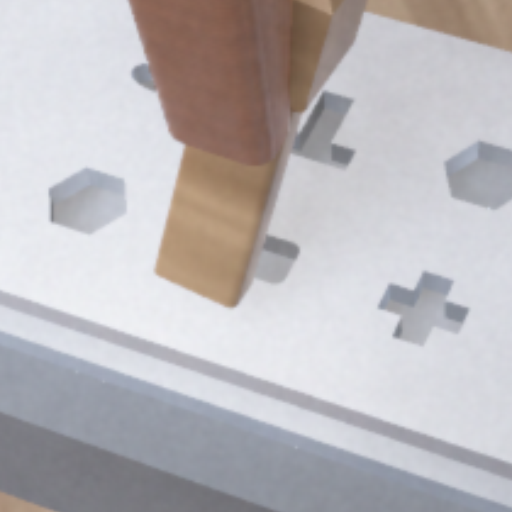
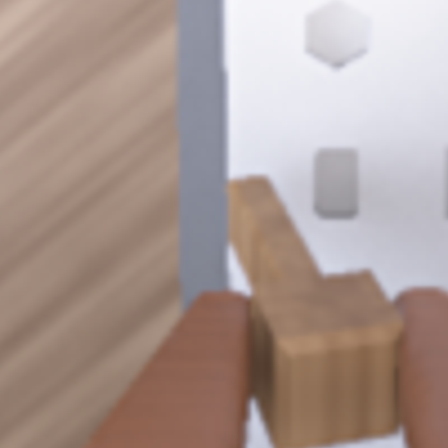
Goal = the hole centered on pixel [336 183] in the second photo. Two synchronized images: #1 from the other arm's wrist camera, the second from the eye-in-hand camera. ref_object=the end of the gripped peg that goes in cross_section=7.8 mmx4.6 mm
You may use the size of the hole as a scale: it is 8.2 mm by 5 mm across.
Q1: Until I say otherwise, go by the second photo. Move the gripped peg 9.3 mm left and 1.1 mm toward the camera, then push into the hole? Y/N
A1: No. That move goes the wrong way. Tilt the gripped peg's tail end 16° left and 10° toward the camera, pivoting on its leading end. Shift the gripped peg 9.3 mm right and 1.1 mm toward the camera. Then slide it straight in.
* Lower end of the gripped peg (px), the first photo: x=203, y=276
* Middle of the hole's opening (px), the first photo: x=251, y=253
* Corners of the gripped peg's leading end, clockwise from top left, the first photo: x=173, y=242, x=255, y=279, x=234, y=311, x=150, y=272
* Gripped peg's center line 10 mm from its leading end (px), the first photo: x=226, y=188
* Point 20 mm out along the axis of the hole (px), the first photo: x=234, y=107
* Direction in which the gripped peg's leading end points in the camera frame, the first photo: [-0.24, 0.73, 0.64]
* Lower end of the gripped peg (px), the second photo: x=248, y=209
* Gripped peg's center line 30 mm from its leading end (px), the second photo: x=327, y=365
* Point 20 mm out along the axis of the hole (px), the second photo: x=340, y=237
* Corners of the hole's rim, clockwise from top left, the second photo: x=314, y=147, x=359, y=146, x=359, y=218, x=314, y=218
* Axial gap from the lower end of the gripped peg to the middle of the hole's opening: 8.6 mm
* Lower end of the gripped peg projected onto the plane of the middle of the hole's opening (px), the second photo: x=252, y=187
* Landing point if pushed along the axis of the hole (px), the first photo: x=212, y=333
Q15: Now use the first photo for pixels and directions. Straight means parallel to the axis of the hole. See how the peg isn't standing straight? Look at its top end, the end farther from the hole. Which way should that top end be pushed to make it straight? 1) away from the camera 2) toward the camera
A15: 2
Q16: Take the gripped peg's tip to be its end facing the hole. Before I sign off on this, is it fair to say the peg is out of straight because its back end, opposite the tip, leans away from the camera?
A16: Yes
